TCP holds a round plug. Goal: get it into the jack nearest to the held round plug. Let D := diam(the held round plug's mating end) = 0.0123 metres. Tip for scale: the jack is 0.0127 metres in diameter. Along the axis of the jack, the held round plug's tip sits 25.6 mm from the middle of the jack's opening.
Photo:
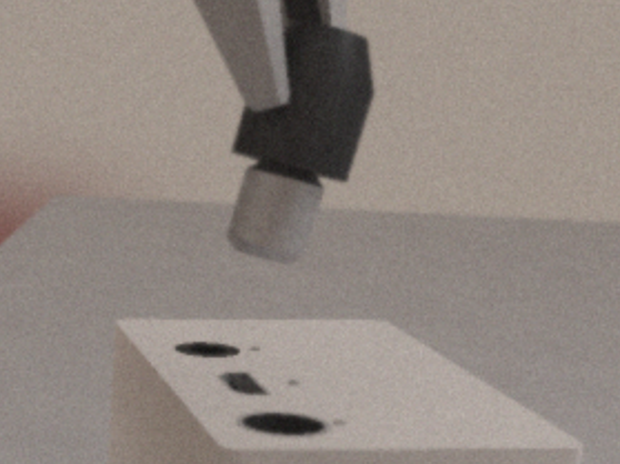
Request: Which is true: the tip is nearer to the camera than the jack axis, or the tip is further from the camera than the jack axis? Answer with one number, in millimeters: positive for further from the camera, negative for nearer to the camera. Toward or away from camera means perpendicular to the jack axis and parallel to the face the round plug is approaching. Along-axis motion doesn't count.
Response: 1.5

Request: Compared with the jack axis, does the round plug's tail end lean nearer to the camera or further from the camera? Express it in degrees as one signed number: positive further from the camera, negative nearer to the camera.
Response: 8

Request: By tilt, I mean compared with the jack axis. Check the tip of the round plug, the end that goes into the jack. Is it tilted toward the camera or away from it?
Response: Toward the camera

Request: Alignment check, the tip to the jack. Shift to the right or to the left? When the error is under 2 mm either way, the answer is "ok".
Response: Right

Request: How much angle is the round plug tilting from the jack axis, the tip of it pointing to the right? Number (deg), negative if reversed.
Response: -12

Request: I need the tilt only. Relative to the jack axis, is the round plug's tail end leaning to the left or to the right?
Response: Right

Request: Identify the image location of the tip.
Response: (261, 257)

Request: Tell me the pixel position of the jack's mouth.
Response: (283, 424)

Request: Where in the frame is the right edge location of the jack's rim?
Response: (324, 427)

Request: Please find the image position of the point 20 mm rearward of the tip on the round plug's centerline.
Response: (300, 127)

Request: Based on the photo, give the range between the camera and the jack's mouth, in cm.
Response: 25.4 cm

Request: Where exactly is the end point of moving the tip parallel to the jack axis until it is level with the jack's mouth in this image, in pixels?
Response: (248, 419)

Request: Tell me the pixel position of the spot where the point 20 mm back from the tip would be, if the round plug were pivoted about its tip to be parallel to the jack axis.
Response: (272, 123)

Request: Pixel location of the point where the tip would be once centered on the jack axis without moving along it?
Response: (297, 261)

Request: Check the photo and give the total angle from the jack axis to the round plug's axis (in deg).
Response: 15
